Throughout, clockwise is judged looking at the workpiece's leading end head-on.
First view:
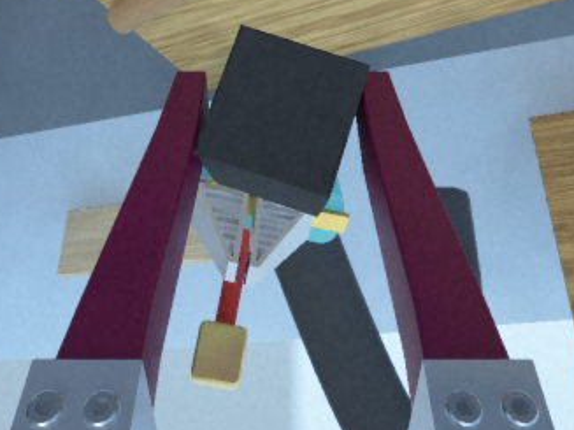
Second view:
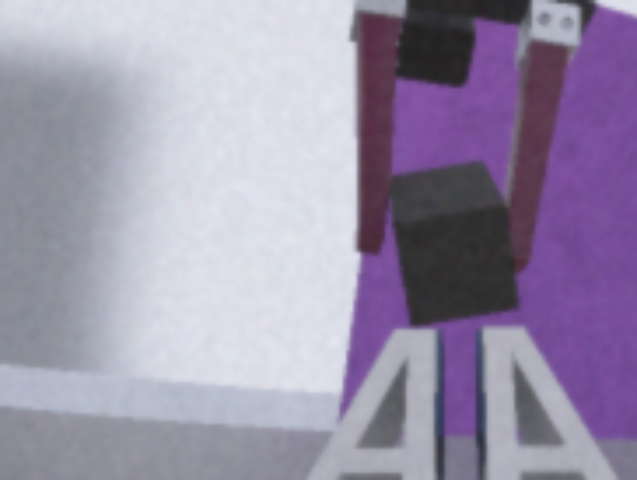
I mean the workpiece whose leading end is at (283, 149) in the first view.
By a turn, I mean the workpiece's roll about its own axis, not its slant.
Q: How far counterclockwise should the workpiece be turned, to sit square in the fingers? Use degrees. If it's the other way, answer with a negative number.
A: -18
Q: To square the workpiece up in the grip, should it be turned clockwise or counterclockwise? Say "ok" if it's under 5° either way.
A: Clockwise
